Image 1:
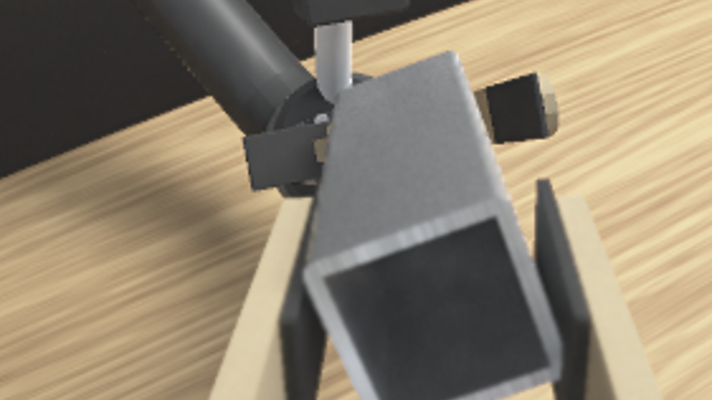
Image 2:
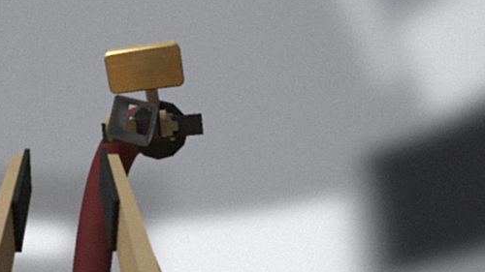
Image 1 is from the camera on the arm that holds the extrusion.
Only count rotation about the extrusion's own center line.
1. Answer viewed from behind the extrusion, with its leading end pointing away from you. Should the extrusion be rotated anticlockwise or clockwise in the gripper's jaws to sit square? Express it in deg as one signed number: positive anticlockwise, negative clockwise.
-20

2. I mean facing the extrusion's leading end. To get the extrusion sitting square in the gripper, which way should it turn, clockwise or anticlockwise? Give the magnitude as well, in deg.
Anticlockwise, 20°

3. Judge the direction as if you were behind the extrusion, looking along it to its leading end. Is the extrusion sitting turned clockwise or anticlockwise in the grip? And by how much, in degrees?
Anticlockwise, 20°
